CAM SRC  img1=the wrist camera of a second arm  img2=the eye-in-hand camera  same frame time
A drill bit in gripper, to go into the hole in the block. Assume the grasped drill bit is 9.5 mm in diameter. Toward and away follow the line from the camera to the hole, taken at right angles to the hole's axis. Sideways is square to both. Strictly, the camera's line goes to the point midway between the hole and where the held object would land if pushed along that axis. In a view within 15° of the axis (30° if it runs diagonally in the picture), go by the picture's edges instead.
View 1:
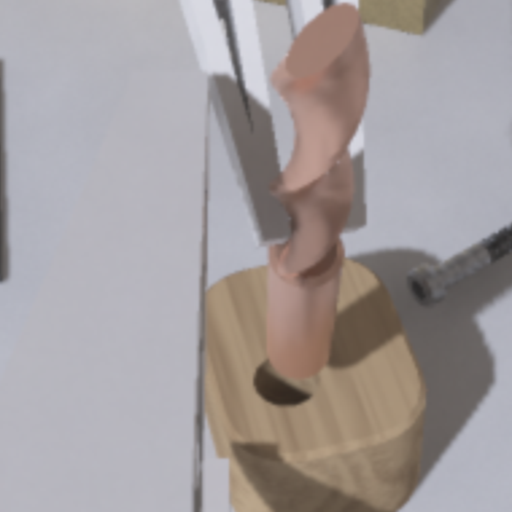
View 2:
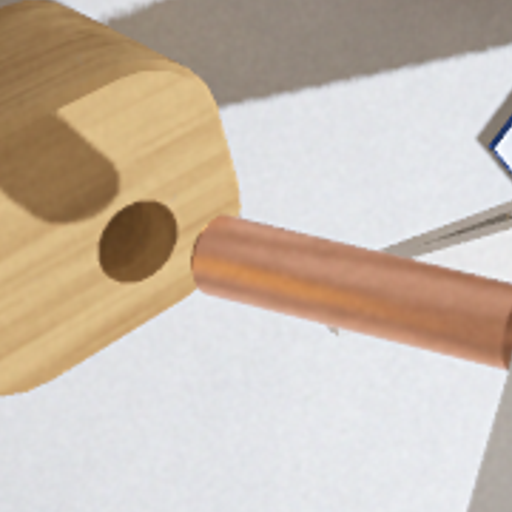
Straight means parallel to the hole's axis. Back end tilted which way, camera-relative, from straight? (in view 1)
Toward the camera.
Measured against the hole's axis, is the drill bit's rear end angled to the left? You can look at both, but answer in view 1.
no
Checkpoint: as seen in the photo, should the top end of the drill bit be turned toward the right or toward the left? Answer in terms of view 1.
left
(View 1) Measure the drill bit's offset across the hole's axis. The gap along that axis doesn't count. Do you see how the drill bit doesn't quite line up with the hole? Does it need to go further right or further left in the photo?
It needs to go further left.
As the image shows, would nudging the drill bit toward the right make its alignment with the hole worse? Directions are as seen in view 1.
Yes
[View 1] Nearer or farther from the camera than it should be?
nearer
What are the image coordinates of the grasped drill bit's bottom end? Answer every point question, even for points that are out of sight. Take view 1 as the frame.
(298, 351)
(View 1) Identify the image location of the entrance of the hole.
(286, 379)
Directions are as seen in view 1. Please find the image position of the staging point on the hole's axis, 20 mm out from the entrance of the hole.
(283, 296)
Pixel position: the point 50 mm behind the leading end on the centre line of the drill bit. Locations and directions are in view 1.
(309, 213)
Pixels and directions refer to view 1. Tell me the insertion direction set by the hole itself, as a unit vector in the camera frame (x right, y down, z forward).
[0.01, 0.68, 0.73]
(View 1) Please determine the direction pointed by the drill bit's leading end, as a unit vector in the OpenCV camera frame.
[-0.04, 0.38, 0.92]
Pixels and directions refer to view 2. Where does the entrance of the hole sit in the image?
(138, 242)
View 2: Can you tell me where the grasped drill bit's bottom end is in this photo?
(210, 253)
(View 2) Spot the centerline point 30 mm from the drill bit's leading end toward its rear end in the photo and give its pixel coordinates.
(449, 312)
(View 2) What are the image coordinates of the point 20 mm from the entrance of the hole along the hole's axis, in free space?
(245, 309)
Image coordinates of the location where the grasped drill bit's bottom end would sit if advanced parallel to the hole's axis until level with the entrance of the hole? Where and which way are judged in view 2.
(157, 220)
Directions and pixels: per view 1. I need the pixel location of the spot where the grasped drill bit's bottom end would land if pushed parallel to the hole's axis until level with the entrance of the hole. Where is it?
(300, 392)
